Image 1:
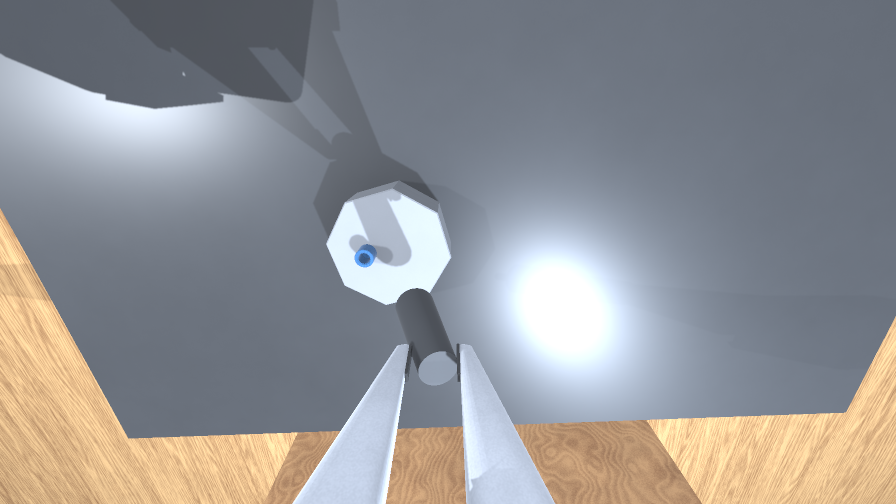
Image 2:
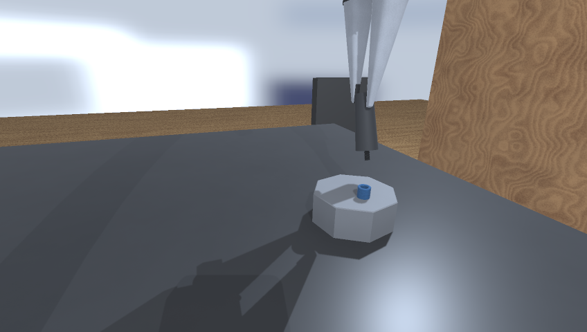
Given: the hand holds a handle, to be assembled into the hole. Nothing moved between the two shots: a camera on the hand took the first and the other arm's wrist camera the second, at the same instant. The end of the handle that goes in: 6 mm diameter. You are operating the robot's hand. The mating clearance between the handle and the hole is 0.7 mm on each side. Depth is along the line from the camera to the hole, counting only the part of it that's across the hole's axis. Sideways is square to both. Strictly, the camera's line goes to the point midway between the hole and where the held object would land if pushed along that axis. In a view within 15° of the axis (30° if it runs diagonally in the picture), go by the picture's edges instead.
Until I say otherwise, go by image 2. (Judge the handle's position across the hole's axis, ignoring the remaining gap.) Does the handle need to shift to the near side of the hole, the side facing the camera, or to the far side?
near
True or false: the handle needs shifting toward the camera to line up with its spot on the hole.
True
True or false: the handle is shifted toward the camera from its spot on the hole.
False
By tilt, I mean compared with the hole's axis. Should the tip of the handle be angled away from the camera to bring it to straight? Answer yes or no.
yes
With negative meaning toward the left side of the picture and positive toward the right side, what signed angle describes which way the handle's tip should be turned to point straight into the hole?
-9°
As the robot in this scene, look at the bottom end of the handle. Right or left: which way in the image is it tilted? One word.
right
